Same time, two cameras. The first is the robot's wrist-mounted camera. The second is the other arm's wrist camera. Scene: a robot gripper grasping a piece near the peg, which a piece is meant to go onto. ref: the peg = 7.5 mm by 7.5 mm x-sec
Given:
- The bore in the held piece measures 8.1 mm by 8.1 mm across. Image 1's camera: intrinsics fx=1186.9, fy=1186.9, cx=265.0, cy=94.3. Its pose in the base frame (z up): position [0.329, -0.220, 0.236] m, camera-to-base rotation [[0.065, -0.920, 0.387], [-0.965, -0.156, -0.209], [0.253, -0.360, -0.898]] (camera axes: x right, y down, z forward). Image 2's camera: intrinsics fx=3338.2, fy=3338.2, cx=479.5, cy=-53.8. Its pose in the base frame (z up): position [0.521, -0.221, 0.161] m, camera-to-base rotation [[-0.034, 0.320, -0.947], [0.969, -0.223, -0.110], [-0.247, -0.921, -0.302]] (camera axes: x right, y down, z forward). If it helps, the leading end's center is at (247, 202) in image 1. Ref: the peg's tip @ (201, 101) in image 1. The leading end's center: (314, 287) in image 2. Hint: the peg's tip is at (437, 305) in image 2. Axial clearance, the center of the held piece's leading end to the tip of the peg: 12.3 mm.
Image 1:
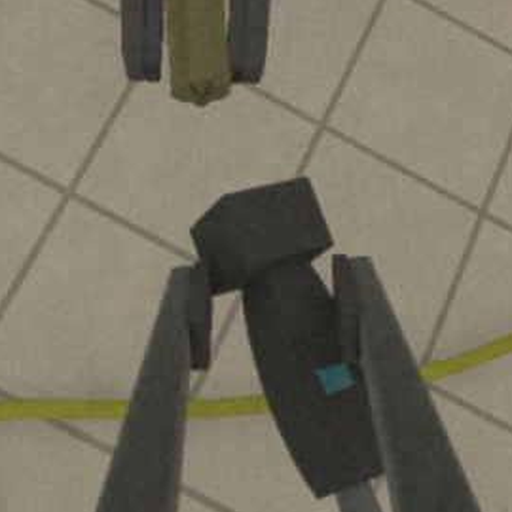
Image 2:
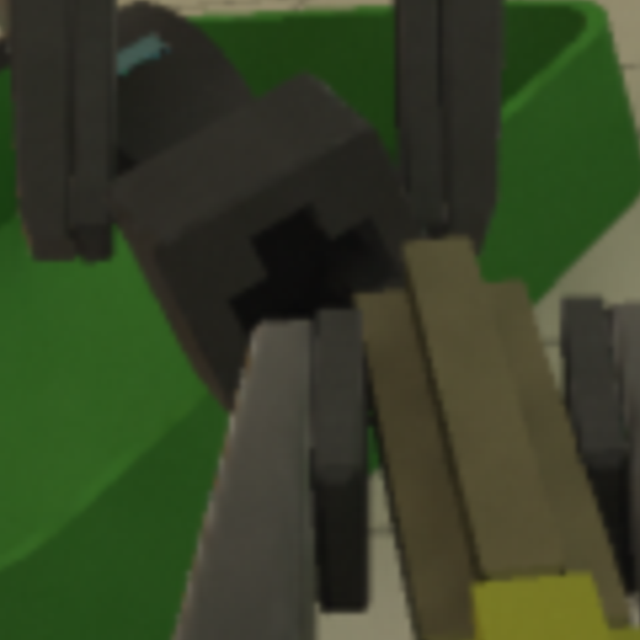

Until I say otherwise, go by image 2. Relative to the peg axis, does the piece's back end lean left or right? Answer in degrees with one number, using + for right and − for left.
-15
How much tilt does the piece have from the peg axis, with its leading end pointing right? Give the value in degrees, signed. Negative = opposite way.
15
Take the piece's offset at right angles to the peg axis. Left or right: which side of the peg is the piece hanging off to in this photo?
left
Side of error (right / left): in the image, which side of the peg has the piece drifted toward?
Left
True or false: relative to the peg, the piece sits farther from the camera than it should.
True
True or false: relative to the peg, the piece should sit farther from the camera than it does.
False
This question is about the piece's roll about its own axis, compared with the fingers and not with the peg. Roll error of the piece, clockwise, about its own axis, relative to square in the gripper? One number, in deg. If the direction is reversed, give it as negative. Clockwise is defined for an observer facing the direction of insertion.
25
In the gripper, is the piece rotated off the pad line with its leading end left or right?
Right
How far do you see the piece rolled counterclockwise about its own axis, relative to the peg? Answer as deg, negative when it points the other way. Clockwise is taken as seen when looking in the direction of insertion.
-21
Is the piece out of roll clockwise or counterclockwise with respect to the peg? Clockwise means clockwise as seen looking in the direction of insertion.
Clockwise
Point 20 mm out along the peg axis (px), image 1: (211, 259)
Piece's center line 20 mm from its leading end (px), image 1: (304, 357)
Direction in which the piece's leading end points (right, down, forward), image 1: [-0.34, -0.89, 0.31]
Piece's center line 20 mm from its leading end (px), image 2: (193, 161)
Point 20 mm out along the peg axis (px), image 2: (397, 151)
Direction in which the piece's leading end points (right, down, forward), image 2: [0.37, 0.25, -0.90]
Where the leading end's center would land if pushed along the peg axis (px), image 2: (331, 392)
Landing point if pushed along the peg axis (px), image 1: (240, 109)
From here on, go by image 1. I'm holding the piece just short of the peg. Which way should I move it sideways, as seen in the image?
Left.
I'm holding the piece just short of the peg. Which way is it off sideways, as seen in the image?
Right.
